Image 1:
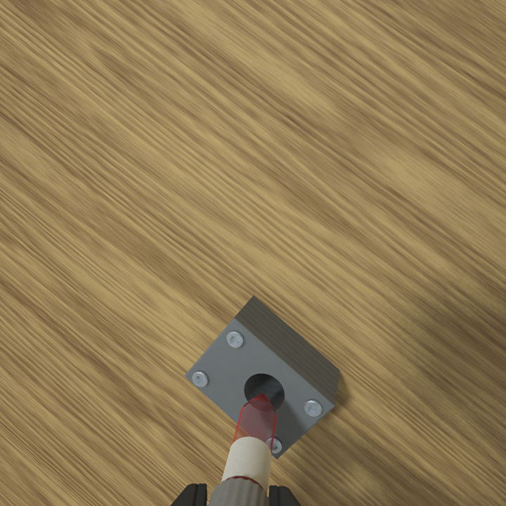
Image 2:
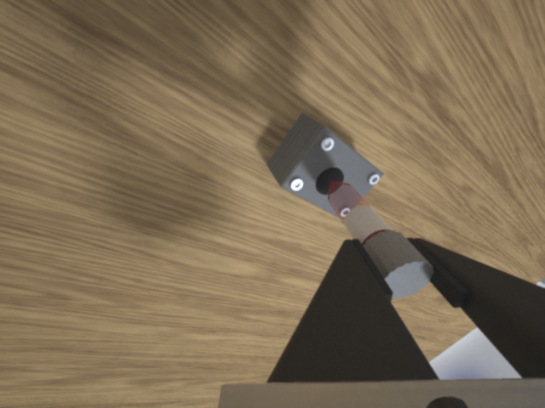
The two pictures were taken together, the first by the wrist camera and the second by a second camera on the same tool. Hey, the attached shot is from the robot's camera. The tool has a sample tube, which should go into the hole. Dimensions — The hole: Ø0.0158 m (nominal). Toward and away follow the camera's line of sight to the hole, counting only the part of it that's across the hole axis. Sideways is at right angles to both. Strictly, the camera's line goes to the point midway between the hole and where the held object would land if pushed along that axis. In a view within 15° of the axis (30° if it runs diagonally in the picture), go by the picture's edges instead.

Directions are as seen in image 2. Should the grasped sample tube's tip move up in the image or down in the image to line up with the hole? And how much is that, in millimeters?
0.1 mm down
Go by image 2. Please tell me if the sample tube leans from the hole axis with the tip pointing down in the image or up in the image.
Up
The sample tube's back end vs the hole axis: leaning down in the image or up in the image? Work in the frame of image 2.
Down
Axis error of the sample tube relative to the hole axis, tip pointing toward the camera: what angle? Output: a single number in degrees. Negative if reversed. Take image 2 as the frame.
-6
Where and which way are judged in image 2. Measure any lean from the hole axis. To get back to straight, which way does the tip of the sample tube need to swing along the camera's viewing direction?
Toward the camera
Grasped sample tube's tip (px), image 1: (262, 397)
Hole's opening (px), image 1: (264, 392)
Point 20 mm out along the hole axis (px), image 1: (249, 424)
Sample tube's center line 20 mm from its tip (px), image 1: (255, 432)
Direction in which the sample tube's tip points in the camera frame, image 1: [0.14, -0.23, 0.96]
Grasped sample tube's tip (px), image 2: (332, 183)
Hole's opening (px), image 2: (329, 181)
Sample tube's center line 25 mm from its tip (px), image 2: (353, 211)
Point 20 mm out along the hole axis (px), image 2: (350, 201)
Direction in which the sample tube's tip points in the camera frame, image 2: [-0.13, -0.53, 0.84]
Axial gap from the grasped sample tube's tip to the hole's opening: 2.8 mm
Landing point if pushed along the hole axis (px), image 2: (329, 181)
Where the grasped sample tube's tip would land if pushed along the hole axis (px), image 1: (264, 393)
